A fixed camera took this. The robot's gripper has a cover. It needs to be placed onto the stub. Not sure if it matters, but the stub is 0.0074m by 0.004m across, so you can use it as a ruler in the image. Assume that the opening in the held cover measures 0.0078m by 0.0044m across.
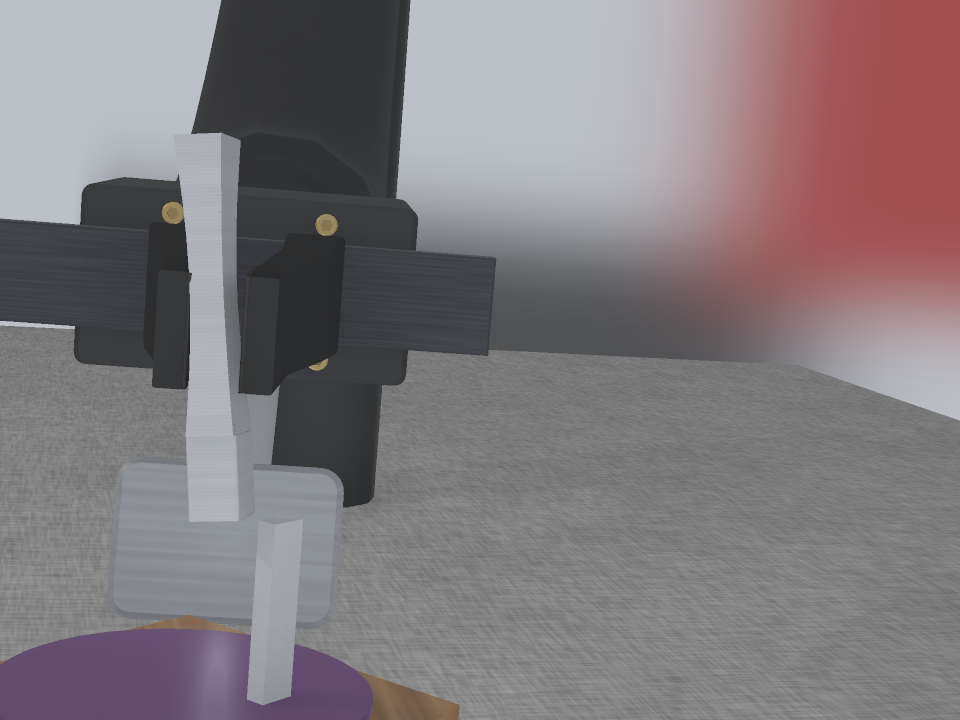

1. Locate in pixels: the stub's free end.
x=281, y=519

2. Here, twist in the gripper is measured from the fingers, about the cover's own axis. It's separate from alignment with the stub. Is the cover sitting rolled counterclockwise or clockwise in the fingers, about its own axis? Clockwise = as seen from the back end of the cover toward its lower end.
Clockwise

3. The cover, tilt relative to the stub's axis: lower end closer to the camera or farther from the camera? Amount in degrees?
6 deg closer

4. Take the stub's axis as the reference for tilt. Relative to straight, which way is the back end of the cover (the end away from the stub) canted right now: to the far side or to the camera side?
Far side

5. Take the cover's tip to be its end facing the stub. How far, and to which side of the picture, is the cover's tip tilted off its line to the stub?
6° to the right

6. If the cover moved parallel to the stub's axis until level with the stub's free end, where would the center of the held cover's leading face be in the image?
x=222, y=524

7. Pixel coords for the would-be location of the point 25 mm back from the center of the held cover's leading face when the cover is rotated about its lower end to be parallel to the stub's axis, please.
x=231, y=377

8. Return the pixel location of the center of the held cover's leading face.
x=222, y=518

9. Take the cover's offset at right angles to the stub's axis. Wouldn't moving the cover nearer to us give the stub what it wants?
No

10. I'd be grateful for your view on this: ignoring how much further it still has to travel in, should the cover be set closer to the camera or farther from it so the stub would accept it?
farther

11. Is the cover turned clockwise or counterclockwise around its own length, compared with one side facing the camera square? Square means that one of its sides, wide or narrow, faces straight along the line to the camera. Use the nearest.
Clockwise

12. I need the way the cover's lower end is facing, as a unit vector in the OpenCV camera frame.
[0.03, 1.00, 0.04]

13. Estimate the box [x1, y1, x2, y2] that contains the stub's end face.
[258, 514, 303, 524]

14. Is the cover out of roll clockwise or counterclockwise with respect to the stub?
Counterclockwise

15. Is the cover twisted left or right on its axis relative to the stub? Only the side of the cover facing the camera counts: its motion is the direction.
Right

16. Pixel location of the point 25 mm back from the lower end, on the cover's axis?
x=217, y=375

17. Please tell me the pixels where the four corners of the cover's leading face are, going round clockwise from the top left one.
x=188, y=523, x=206, y=514, x=255, y=513, x=239, y=522

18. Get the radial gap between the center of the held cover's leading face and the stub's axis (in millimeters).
12
